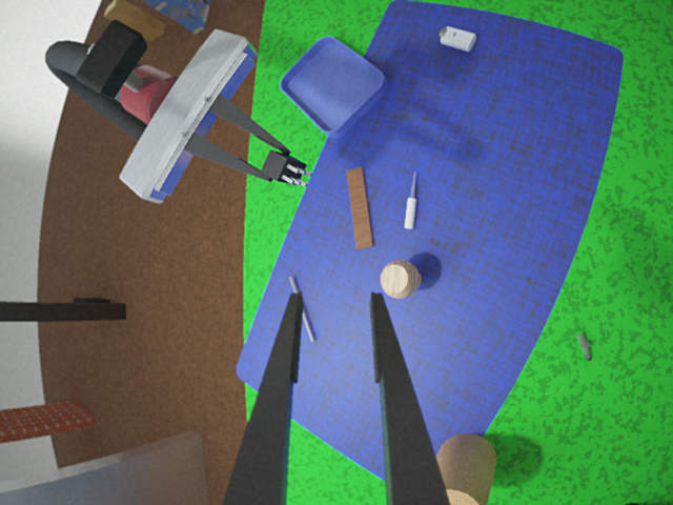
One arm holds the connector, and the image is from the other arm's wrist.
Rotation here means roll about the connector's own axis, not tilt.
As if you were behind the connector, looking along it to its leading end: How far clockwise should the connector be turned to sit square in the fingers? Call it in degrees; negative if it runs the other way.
-14

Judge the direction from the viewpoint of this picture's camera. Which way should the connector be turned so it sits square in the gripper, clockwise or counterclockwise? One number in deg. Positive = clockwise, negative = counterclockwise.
14

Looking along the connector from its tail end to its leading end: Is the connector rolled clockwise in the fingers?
Yes
